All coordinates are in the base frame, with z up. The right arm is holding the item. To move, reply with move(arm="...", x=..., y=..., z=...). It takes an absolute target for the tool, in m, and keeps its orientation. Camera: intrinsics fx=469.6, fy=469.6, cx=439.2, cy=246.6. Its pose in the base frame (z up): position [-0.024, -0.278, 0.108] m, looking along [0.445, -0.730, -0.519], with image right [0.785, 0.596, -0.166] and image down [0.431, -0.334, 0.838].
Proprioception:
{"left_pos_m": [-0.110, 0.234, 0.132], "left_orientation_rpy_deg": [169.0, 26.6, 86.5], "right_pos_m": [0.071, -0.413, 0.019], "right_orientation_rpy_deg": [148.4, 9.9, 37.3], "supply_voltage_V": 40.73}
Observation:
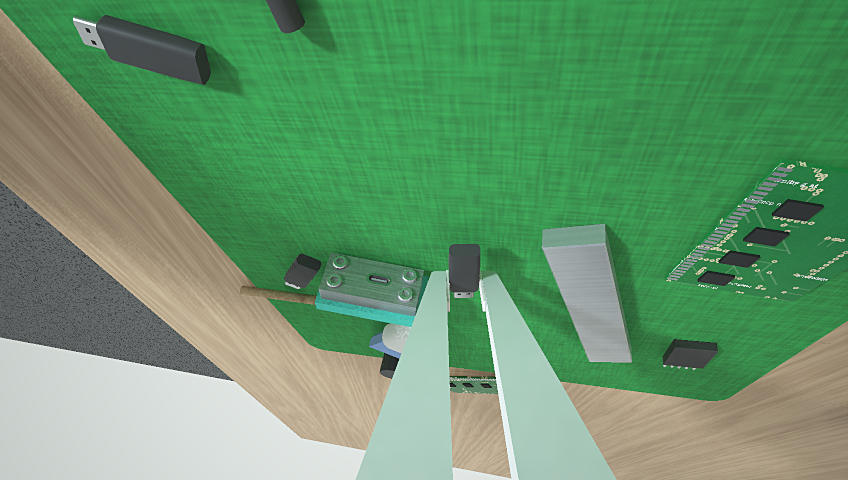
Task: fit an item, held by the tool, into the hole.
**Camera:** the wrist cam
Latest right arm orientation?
[148.4, 9.9, 37.3]
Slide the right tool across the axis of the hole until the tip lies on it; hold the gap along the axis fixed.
move(arm="right", x=0.040, y=-0.432, z=0.016)
